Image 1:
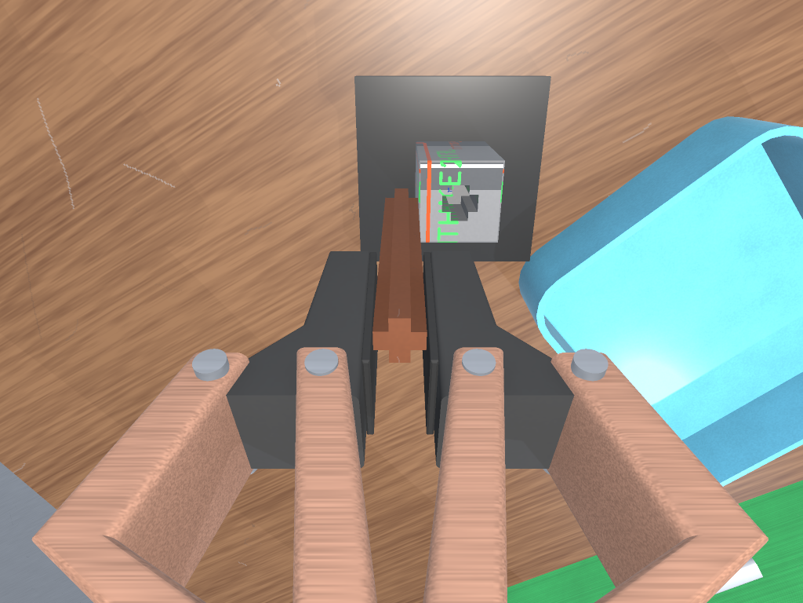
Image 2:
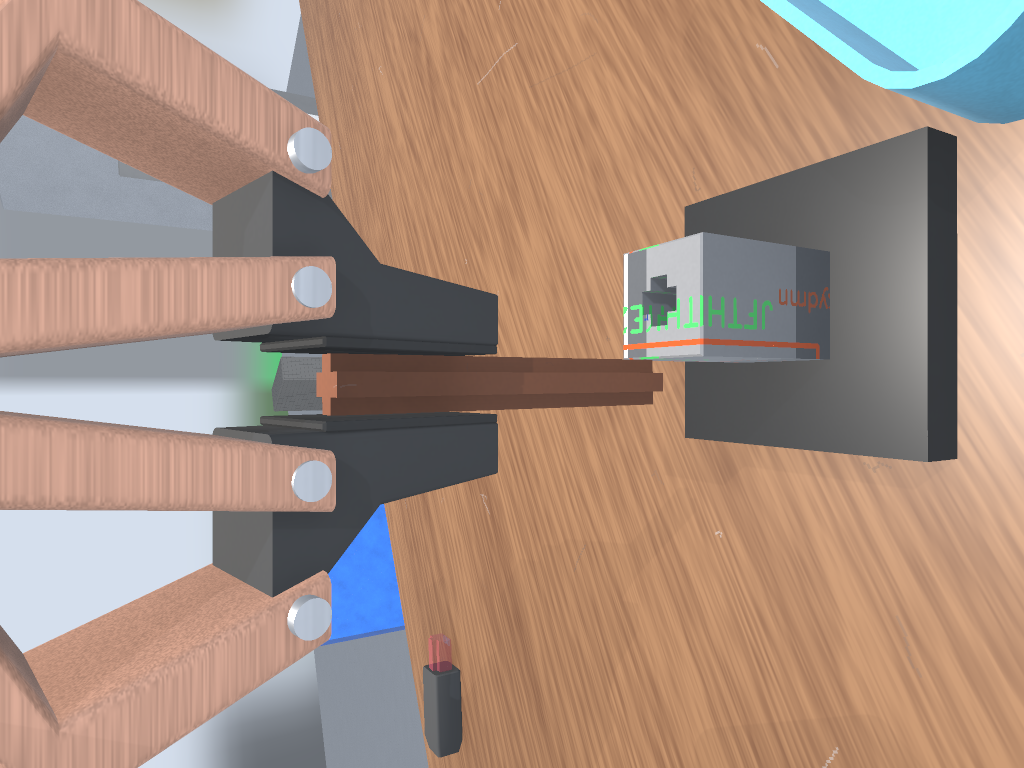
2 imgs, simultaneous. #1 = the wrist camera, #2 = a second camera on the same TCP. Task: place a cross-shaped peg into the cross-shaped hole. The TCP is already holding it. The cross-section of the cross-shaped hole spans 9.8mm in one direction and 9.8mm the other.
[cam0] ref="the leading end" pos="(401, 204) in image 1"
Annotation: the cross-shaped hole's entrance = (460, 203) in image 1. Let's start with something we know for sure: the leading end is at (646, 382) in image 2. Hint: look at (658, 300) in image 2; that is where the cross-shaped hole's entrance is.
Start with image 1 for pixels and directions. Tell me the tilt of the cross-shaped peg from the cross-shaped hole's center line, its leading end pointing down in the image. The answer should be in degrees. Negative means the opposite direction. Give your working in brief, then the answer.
Leading end at (401, 204)
50 mm back along its center line: (400, 298)
If it were straight, that would be at (401, 274)
The difference has a component of 23.8 px down in the image
At about 5.07 px/mm, that's 23.8 / 5.07 = 4.7 mm
Its rear end leans asin(4.7 / 50) = 5° that way, so its leading end points up in the image
=> -5
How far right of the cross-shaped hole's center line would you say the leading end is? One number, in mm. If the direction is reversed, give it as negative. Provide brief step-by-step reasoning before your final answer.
Leading end at (401, 204), cross-shaped hole at (460, 203)
Gap along the axis ≈ 2.9 mm
Pushed straight in, it lands at (401, 201)
Its miss has a component of 58.6 px left
Scale that way ≈ 3.66 px/mm
Offset = 58.6 / 3.66 = 16.0 mm
=> -16.0
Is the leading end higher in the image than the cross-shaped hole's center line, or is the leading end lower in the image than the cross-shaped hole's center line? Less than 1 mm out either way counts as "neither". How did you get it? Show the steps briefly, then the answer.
Leading end at (401, 204), cross-shaped hole at (460, 203)
Gap along the axis ≈ 2.9 mm
Pushed straight in, it lands at (401, 201)
Its miss has a component of 1.9 px up in the image
Scale that way ≈ 3.62 px/mm
Offset = 1.9 / 3.62 = 0.5 mm
=> neither
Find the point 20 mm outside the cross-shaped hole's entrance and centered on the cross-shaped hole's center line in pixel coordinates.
(468, 224)
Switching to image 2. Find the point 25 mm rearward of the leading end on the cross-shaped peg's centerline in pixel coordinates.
(544, 382)
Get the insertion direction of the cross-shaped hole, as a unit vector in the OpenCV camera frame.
[0.87, 0.00, 0.49]
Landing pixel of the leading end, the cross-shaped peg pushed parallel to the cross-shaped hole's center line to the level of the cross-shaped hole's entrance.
(657, 382)
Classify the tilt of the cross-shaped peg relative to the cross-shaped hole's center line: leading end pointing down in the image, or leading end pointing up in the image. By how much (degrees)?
0°
